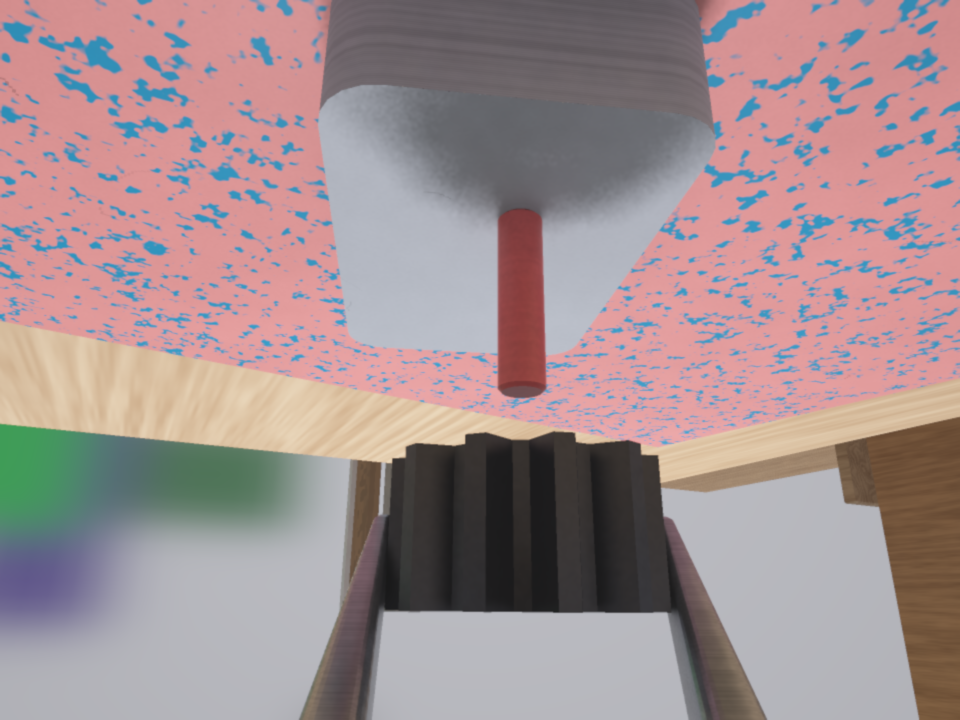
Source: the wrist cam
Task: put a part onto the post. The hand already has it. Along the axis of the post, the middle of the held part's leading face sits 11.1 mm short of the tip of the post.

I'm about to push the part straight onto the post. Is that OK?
Yes. It's lined up and straight, so guide it straight on.
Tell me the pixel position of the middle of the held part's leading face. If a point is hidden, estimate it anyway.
(523, 462)
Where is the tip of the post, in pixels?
(522, 392)
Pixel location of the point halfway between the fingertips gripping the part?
(522, 523)
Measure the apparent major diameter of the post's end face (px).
41
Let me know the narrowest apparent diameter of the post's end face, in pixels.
12
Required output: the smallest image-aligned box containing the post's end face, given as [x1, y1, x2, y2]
[501, 386, 542, 398]
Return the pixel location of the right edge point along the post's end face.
(542, 392)
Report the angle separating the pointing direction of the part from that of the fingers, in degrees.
26
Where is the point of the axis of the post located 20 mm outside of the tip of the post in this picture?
(523, 521)
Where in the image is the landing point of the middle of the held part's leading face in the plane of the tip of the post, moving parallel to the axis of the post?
(522, 392)
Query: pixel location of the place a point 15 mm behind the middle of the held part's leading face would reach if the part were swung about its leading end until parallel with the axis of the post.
(525, 565)
